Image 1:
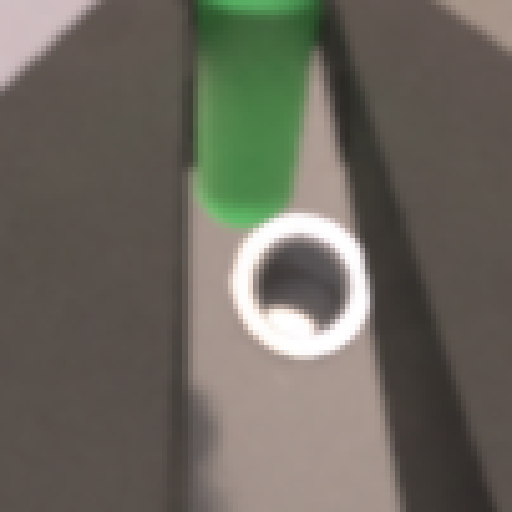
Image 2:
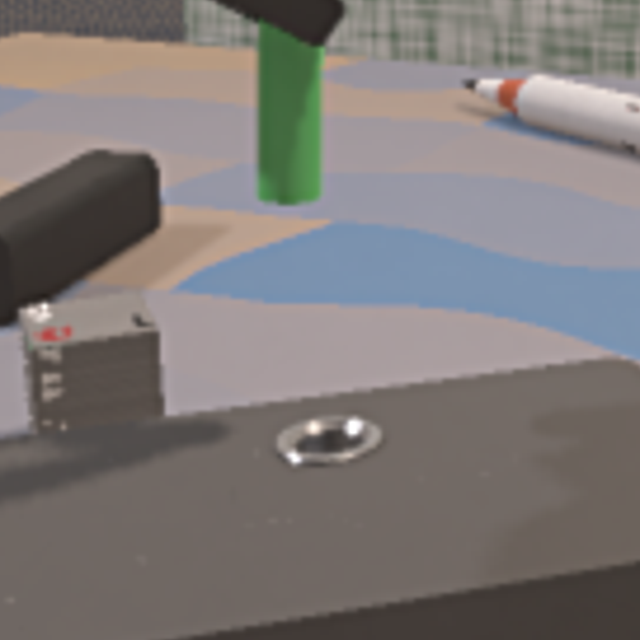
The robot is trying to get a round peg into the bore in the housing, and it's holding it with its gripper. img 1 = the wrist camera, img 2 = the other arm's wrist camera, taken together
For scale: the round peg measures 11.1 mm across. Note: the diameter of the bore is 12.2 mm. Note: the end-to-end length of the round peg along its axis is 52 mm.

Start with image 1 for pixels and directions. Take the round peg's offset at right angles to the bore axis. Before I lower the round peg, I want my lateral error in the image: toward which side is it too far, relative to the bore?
The left.

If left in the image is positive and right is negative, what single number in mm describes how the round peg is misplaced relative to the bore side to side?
+8 mm

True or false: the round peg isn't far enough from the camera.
True

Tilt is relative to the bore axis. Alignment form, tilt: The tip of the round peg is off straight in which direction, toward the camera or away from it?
The tip is off straight by 4° toward the camera.

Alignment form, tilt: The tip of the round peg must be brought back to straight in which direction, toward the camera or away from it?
The tip must be brought back 4° away from the camera.
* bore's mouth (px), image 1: (301, 283)
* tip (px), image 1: (244, 179)
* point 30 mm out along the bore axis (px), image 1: (312, 203)
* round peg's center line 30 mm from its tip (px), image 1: (256, 39)
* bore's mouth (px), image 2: (328, 437)
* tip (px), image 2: (289, 195)
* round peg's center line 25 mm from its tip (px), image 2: (290, 55)
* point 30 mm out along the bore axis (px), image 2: (319, 273)
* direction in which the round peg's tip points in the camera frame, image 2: [-0.04, 0.98, 0.17]
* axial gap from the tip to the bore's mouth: 42 mm
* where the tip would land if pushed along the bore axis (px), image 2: (302, 423)
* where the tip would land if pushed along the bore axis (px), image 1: (241, 297)
